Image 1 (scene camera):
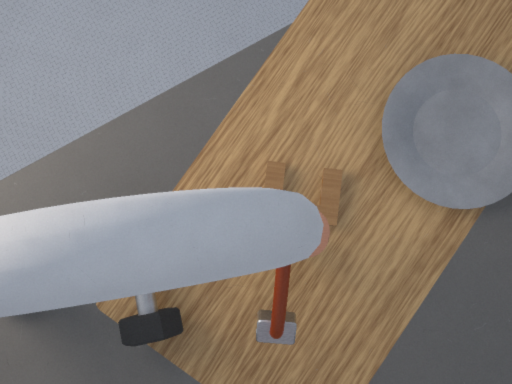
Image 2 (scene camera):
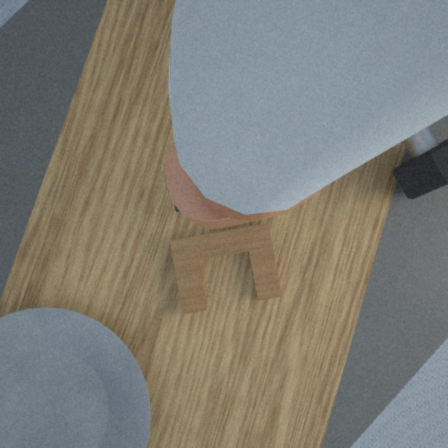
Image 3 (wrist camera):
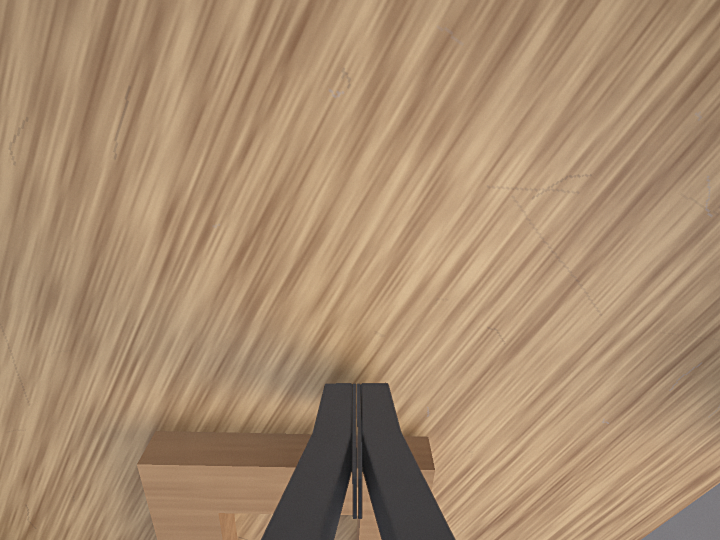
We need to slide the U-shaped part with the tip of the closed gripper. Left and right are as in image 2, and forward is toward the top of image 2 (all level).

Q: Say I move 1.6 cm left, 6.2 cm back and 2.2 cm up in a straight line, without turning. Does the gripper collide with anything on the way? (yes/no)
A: yes
